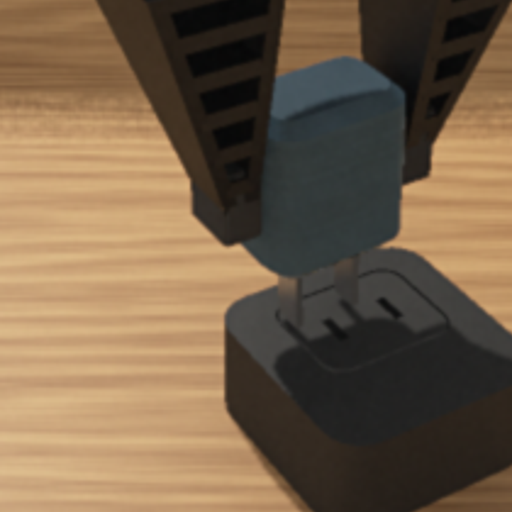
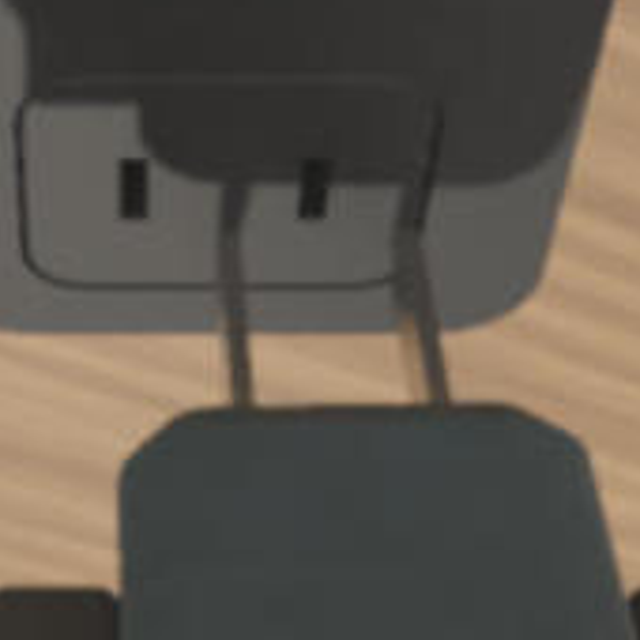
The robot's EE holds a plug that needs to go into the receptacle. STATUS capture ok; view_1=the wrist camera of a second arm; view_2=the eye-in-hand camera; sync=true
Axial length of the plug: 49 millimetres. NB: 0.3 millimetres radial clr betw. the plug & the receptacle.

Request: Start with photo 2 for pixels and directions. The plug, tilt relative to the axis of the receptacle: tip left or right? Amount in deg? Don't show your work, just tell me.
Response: 1 degree left
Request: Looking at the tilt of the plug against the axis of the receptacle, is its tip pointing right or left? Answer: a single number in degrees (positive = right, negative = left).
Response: -1
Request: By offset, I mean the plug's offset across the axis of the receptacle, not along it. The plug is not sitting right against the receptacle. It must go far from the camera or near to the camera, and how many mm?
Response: Near to the camera, by 6.1 mm.
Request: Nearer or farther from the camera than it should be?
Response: farther
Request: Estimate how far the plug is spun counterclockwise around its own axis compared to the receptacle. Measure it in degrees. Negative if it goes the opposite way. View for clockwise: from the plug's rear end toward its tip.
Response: 0
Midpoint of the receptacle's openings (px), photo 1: [362, 318]
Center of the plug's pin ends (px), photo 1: [318, 309]
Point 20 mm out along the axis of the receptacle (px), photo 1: [367, 234]
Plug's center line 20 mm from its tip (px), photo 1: [318, 223]
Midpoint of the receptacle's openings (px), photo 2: [224, 189]
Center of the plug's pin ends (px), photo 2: [315, 252]
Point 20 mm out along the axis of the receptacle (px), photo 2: [241, 459]
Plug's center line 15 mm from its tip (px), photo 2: [341, 454]
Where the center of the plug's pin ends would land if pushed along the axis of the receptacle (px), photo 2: [313, 236]
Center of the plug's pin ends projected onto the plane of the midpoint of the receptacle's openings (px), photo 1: [318, 314]
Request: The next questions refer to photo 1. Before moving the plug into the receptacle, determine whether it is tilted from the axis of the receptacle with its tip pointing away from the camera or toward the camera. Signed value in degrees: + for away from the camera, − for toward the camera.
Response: -1
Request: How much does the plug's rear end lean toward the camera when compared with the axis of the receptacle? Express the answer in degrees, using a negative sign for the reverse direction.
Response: -1
